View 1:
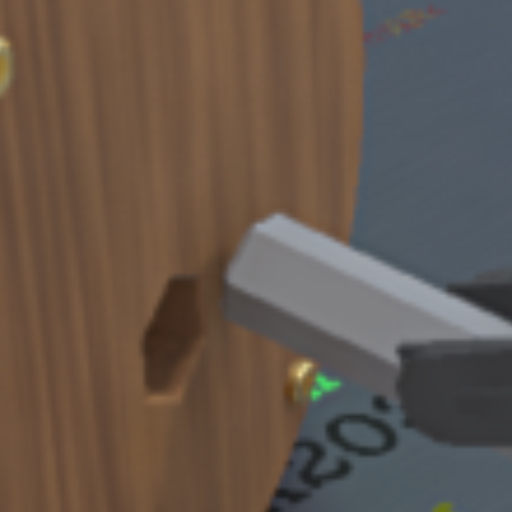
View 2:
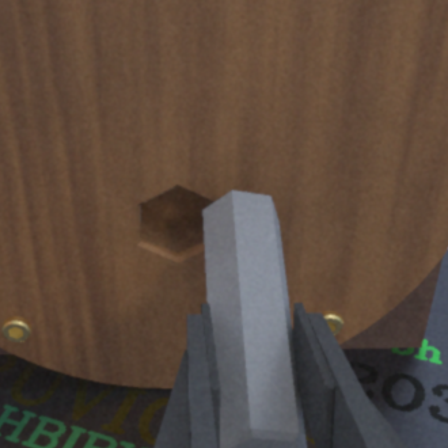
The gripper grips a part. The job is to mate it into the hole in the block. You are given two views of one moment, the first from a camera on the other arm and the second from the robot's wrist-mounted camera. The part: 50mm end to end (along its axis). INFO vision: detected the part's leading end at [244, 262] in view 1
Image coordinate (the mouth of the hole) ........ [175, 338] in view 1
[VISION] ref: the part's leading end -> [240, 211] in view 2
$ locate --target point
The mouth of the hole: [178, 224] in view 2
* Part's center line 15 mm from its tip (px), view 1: [345, 311]
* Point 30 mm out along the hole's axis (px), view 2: [182, 324]
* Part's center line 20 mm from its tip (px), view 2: [248, 296]
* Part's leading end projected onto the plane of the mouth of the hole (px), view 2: [239, 200]
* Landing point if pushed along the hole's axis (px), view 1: [217, 256]

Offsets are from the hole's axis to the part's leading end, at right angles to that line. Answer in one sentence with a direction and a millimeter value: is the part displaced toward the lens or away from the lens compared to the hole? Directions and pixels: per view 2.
It is displaced 4.4 mm toward the lens.

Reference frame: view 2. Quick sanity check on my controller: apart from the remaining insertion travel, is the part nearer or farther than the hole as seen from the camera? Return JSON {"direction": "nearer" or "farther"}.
{"direction": "nearer"}

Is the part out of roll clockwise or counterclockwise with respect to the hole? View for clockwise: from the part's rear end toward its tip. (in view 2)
Counterclockwise

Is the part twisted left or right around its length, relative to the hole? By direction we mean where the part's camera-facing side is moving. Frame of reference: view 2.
Left

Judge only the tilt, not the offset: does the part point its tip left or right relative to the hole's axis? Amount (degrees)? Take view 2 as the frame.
2.0 deg right

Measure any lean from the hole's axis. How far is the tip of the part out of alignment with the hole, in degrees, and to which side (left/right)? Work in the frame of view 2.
2.0 degrees, right

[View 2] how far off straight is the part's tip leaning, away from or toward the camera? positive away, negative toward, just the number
-15.1°

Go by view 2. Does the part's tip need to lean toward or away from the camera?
It needs to lean away from the camera.
